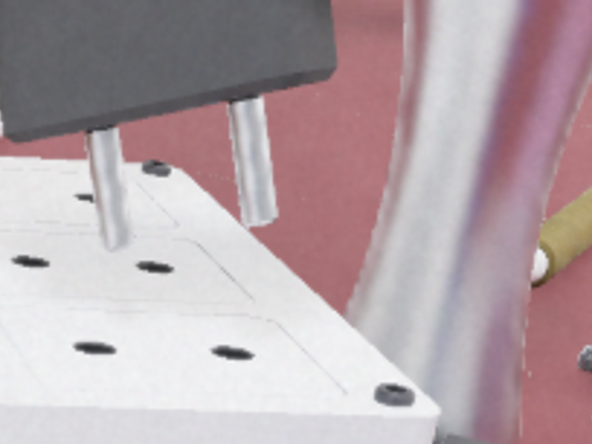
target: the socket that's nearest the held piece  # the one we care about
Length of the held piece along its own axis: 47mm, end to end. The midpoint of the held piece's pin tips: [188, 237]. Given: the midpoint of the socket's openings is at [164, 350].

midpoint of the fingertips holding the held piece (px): [156, 3]
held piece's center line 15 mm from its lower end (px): [171, 114]
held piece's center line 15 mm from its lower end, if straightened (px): [209, 115]
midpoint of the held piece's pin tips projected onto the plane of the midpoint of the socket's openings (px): [168, 354]

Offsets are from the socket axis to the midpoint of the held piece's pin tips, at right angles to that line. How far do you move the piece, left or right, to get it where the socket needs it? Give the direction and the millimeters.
1 mm left

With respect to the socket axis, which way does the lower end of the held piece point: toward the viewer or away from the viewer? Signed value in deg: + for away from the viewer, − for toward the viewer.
-12

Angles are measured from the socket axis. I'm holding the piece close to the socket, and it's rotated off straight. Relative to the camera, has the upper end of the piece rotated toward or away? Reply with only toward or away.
away

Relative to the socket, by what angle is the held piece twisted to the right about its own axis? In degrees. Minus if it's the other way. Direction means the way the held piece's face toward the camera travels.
-35

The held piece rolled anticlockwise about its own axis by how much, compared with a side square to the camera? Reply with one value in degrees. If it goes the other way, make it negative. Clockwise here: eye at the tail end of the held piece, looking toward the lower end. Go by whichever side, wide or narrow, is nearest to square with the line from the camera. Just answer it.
-18

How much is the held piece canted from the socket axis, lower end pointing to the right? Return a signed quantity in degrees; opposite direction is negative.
18

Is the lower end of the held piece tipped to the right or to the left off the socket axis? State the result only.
right

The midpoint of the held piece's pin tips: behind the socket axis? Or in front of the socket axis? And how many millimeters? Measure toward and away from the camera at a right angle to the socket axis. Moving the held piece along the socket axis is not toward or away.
1 mm in front
